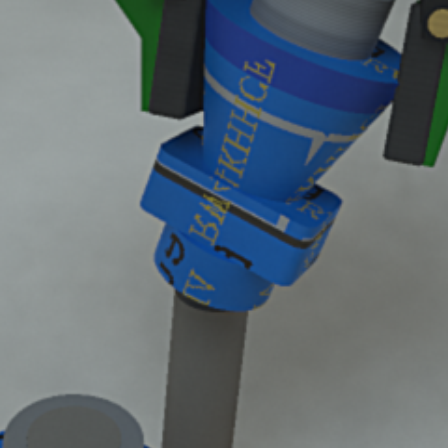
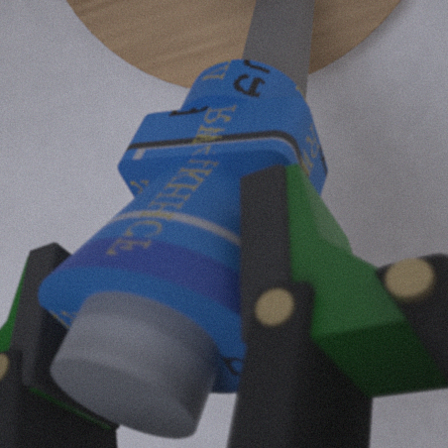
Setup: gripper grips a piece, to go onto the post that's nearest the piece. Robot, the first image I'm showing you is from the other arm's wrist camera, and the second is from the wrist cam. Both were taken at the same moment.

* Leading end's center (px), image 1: [211, 274]
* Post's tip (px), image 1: [212, 290]
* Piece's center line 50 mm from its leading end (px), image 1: [305, 42]
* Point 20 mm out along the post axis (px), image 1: [221, 203]
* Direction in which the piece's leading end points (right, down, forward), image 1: [-0.32, 0.87, 0.39]
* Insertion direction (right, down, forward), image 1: [-0.07, 0.91, 0.41]
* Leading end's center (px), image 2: [248, 110]
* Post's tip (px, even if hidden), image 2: [266, 111]
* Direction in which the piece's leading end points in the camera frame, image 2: [0.38, -0.78, 0.49]
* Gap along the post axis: 7.1 mm
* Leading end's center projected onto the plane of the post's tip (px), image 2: [251, 92]
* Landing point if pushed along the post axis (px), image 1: [208, 305]
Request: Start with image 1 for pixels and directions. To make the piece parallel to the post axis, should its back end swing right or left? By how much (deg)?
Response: Left, 14 deg
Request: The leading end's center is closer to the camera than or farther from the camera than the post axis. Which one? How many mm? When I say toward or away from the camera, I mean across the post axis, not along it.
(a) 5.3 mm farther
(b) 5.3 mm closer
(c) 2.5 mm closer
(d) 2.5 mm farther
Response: b
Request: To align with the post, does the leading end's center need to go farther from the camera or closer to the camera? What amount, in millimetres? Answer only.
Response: Farther, 5.3 mm
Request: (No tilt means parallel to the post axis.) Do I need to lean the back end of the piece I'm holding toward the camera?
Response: Yes.
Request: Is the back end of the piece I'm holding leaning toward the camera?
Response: No.
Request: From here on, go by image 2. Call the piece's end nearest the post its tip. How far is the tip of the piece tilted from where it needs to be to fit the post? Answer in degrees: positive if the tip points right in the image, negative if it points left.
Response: +8°
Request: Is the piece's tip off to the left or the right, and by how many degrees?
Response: The right, 8°
